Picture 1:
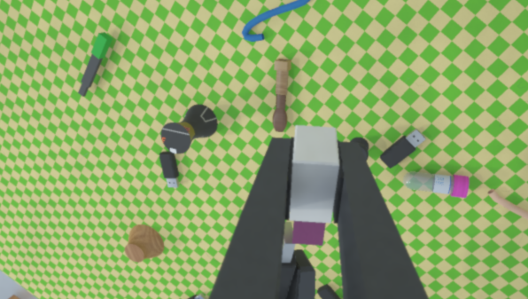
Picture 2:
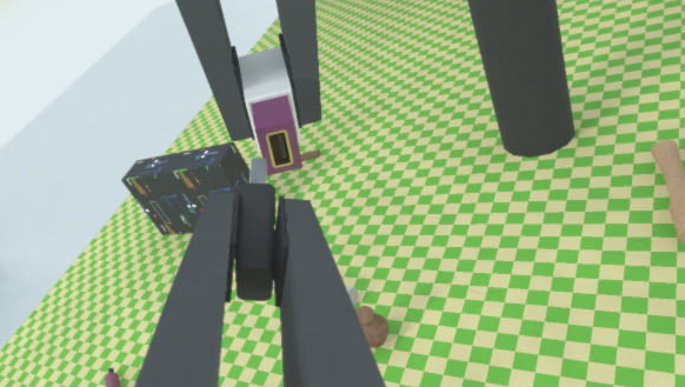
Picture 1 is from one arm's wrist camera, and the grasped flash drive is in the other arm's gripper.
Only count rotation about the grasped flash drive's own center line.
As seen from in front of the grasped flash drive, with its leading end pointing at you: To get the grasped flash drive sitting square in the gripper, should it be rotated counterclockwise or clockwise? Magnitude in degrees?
5.4 degrees counterclockwise
